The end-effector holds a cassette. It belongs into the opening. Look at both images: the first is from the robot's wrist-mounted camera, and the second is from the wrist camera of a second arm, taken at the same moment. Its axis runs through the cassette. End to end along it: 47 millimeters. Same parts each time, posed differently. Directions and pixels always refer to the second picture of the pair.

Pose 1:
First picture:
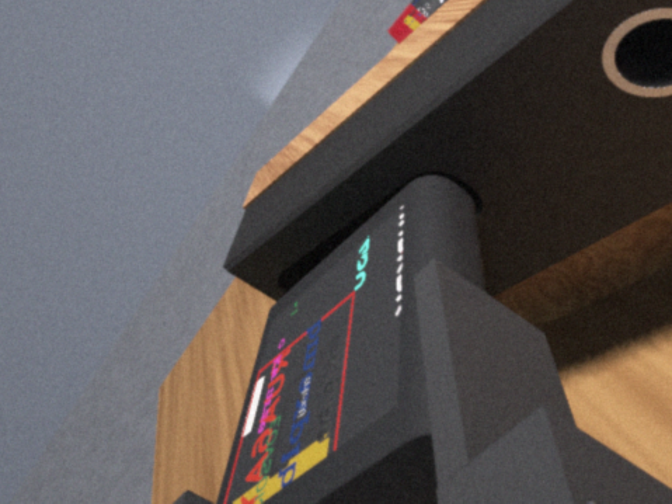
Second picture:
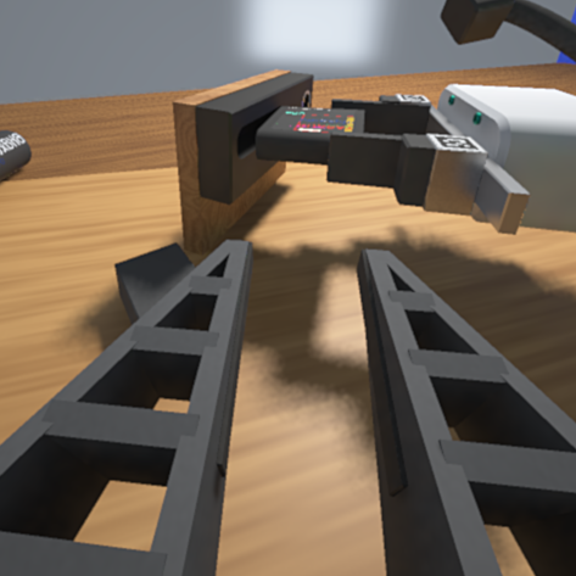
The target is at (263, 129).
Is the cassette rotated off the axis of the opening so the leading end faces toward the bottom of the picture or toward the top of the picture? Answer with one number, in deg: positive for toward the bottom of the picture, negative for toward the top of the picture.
+6

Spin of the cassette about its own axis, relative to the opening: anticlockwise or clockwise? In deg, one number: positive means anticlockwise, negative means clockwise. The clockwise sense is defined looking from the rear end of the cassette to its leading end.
0

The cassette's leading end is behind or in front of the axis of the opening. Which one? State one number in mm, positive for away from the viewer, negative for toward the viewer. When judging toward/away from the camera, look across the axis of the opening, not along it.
-0.4

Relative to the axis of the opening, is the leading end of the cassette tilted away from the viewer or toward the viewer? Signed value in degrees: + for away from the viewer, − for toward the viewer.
-8
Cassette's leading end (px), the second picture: (271, 130)
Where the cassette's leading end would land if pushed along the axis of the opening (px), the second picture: (263, 128)

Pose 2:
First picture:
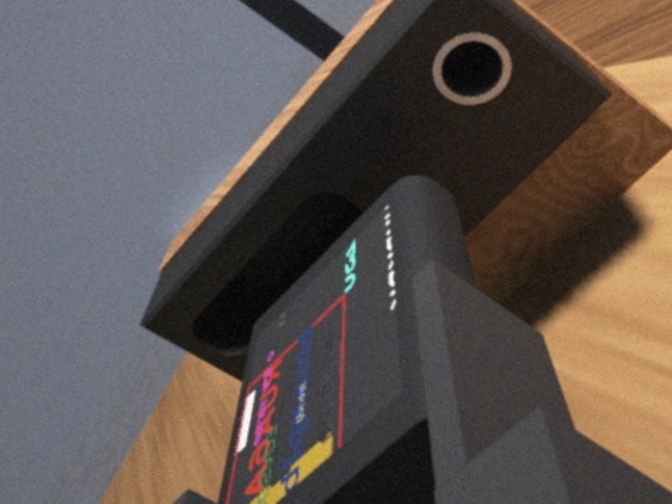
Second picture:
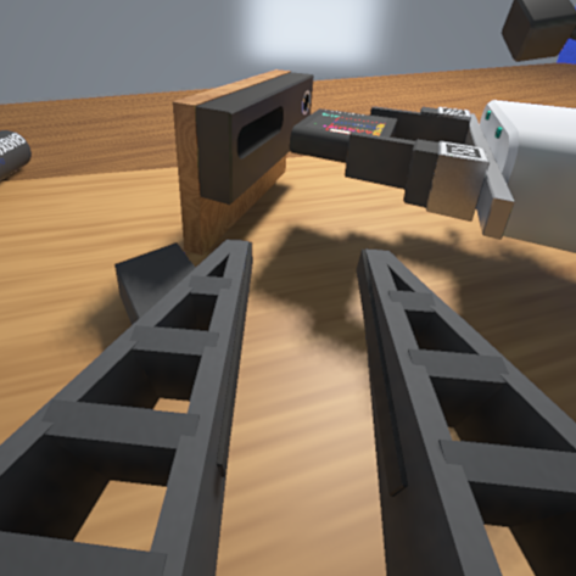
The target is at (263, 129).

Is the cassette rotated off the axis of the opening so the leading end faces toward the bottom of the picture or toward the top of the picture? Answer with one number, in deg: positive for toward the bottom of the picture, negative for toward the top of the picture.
0

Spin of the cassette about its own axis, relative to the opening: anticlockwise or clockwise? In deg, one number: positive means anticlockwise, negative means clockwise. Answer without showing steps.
-1

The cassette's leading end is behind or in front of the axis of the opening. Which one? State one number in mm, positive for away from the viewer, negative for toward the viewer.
+25.1

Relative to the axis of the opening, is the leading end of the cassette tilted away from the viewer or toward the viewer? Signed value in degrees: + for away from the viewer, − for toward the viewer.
0
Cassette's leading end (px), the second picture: (306, 128)
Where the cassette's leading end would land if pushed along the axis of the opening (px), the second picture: (280, 124)

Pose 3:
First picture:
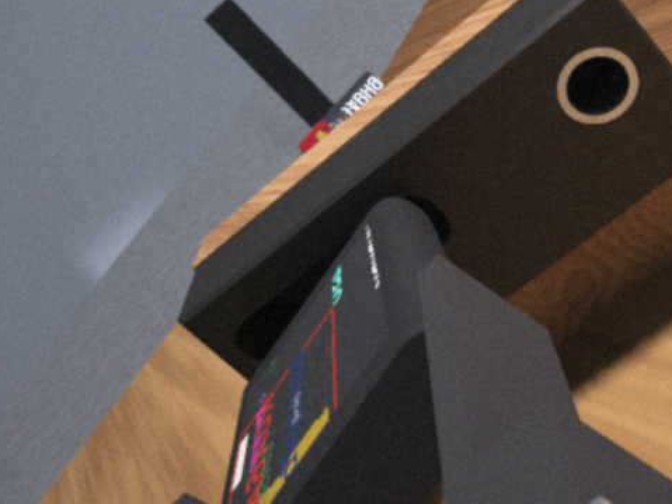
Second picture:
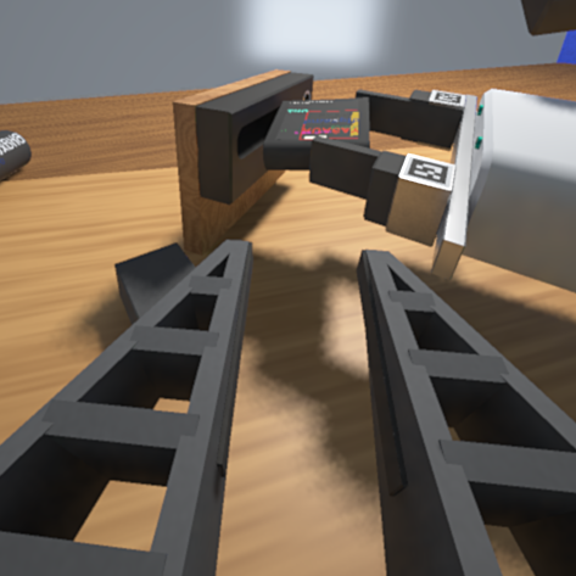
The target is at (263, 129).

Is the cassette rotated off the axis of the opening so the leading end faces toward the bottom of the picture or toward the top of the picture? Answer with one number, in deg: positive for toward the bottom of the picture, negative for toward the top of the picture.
+10

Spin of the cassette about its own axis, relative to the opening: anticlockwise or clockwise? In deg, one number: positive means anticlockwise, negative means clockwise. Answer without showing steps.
+12

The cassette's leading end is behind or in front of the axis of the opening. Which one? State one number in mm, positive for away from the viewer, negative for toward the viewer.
-0.6

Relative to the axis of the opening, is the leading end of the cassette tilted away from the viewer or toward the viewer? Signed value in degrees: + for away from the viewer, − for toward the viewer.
-7
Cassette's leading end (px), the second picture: (276, 132)
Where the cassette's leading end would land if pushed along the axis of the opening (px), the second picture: (262, 130)

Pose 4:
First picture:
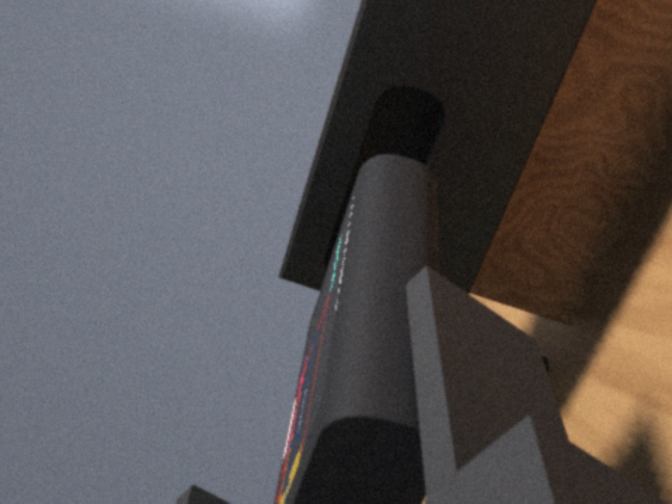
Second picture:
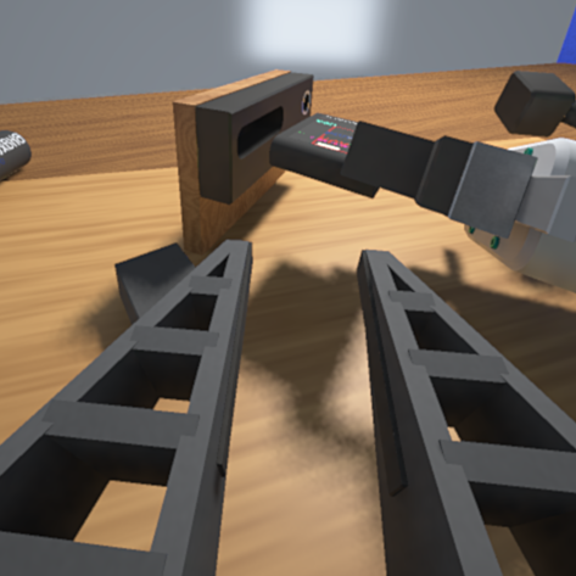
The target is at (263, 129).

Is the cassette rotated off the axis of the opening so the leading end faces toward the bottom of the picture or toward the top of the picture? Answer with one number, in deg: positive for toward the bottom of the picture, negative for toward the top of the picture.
-5

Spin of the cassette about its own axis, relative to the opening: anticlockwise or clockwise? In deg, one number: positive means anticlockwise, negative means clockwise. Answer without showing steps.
+1

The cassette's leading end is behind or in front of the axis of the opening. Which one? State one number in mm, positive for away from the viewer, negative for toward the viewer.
-2.5

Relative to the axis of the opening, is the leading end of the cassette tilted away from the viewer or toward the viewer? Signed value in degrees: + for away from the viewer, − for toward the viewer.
+5
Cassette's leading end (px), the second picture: (297, 136)
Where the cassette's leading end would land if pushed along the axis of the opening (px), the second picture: (261, 130)

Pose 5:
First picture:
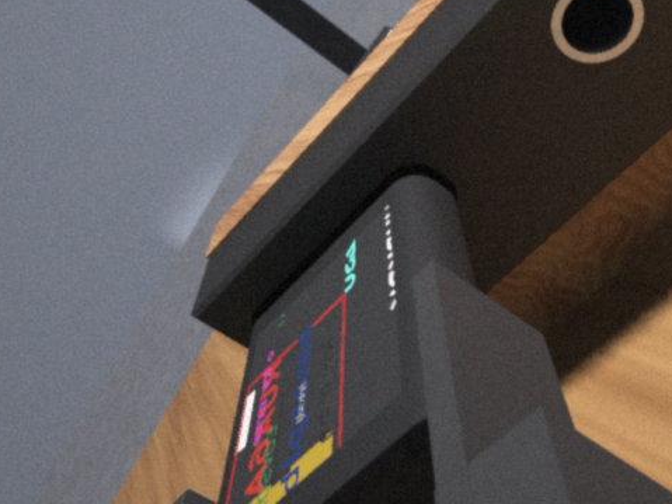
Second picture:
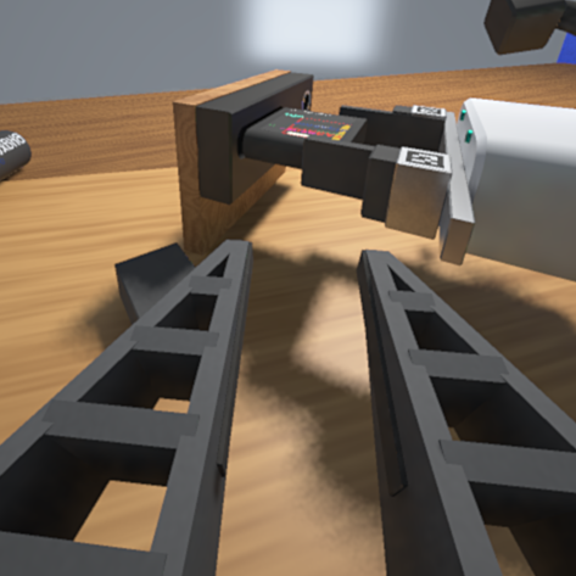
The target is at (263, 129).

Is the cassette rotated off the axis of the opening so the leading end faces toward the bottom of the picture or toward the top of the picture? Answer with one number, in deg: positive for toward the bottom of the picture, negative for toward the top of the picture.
0

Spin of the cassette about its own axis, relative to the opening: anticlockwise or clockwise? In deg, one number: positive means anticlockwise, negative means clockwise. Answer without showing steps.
0

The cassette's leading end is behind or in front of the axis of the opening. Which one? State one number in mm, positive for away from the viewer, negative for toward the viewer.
0.0

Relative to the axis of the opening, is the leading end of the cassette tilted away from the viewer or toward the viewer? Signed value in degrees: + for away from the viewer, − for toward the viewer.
0
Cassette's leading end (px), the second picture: (268, 130)
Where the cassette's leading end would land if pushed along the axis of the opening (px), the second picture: (263, 129)
